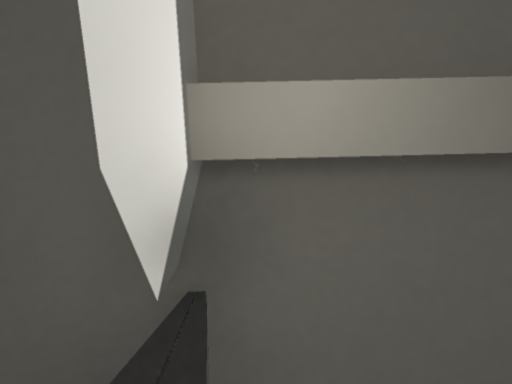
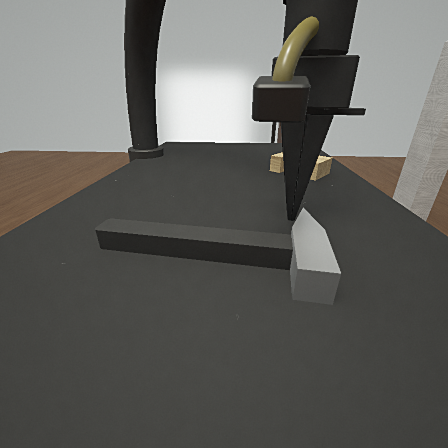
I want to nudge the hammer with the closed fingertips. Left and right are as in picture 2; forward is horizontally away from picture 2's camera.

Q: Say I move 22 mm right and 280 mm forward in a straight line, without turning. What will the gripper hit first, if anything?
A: The U-shaped piece
